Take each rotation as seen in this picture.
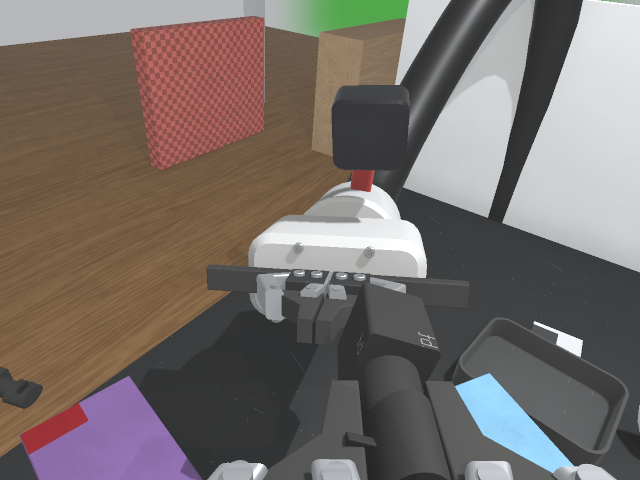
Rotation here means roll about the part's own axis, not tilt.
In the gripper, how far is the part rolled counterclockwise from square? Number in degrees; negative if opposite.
-18
